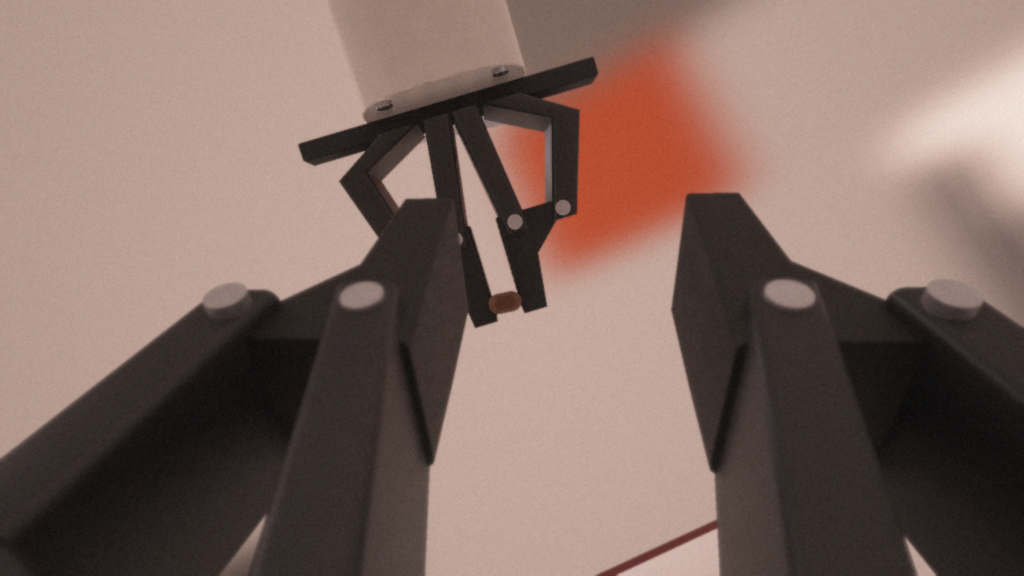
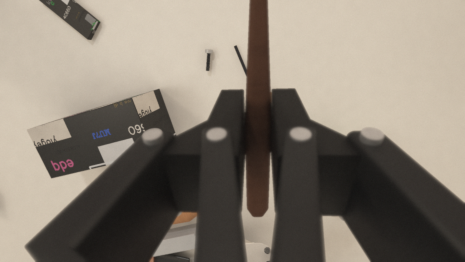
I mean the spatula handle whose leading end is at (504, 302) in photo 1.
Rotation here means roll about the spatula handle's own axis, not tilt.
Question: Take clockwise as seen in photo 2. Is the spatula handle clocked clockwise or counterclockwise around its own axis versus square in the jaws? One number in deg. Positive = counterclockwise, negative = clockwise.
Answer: 5
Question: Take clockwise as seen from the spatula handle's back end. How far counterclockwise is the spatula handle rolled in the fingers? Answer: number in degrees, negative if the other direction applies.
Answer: 5
